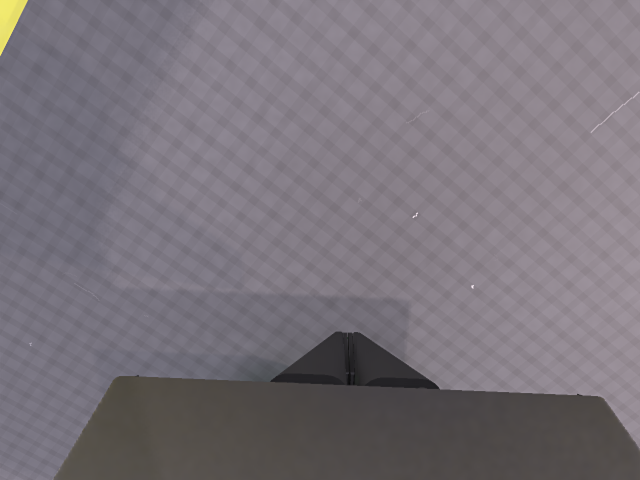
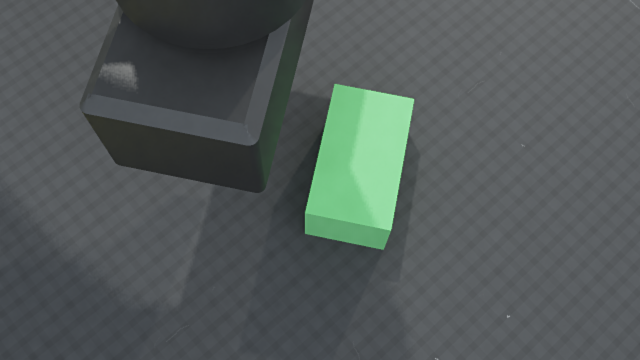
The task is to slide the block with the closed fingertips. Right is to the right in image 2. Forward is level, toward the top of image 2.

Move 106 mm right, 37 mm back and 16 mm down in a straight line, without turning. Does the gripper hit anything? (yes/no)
yes
